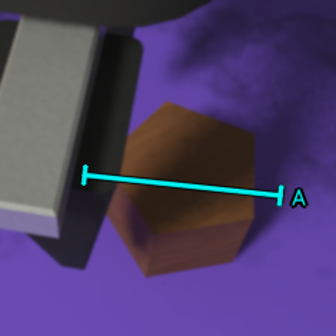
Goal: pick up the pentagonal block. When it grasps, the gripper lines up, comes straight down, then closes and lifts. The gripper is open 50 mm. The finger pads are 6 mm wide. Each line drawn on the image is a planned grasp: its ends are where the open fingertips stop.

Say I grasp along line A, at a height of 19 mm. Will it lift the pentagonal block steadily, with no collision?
Yes.
